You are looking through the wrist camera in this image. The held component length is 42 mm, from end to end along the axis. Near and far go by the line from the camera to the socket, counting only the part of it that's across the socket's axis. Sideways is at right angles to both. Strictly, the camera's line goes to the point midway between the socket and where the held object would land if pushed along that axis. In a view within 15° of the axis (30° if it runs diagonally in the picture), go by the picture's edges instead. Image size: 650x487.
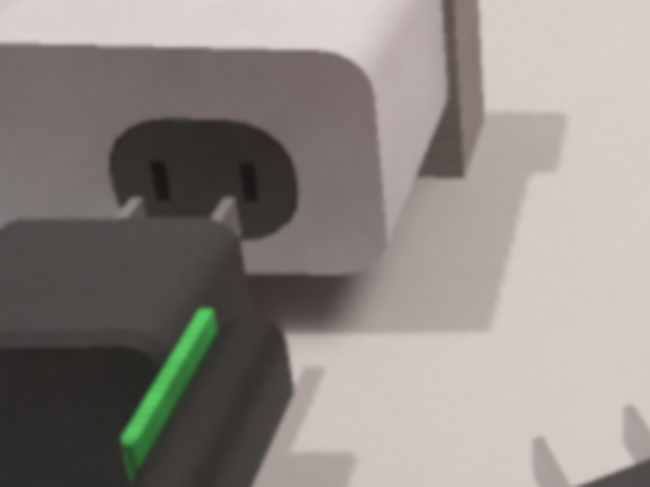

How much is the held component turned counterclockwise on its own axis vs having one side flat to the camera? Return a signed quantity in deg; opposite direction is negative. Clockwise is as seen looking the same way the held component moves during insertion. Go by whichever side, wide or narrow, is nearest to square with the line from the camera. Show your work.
Across its leading end, its midline runs from [136, 215] to [238, 214]
Square to the camera, that would run from [141, 190] to [233, 238]
So it's rolled about 35° counterclockwise
=> 35

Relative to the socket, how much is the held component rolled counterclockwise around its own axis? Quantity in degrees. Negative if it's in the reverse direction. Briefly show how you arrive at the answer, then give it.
Across its leading end, its midline runs from [136, 215] to [238, 214]
Matched to the socket, that would run from [136, 214] to [239, 215]
So it's rolled about 1° counterclockwise
=> 1

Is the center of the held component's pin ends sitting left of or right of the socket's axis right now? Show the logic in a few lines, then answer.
Leading end at [187, 215], socket at [204, 181]
Gap along the axis ≈ 8.0 mm
Pushed straight in, it lands at [208, 185]
Its miss has a component of 5.4 px right
Scale that way ≈ 7.03 px/mm
Offset = 5.4 / 7.03 = 0.8 mm
=> right
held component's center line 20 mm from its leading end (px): [127, 301]
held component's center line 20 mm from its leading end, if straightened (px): [127, 301]
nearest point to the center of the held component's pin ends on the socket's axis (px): [183, 210]
